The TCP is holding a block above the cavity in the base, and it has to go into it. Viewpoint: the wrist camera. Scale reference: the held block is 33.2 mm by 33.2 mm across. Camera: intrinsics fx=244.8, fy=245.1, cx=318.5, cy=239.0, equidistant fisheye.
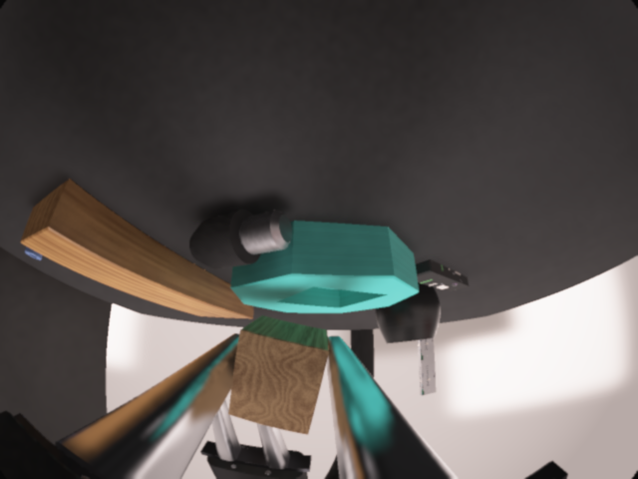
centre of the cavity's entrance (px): (329, 299)
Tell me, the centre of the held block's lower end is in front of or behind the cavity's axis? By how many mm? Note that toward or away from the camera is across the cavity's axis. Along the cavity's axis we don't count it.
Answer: Can't tell exactly from this view: somewhere between 11.0 mm in front and 0.0 mm. I'd look again from closer, or from another side.
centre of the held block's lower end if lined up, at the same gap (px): (330, 331)
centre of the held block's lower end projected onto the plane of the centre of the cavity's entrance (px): (290, 295)
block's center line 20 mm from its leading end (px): (281, 371)
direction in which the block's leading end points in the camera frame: [0.20, -0.97, 0.14]
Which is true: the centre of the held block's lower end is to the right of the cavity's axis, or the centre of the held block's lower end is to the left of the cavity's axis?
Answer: left
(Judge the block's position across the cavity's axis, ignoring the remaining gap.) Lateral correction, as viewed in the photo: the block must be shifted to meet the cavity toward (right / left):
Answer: Right
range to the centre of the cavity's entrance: 11.7 cm
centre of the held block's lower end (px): (289, 330)
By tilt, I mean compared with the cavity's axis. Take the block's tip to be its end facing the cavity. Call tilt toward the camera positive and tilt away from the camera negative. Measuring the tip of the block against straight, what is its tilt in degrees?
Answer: +17.3°
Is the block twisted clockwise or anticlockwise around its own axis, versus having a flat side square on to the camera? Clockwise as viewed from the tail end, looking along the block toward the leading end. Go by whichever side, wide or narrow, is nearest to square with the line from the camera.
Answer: anticlockwise
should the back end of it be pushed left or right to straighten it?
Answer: right
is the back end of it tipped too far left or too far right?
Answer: left
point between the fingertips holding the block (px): (286, 350)
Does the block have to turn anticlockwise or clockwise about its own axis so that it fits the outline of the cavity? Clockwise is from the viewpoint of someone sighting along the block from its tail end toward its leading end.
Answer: clockwise
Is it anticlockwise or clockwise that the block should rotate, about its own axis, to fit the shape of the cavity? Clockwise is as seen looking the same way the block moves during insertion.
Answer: clockwise
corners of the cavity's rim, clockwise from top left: (276, 302), (314, 286), (388, 294), (339, 308)
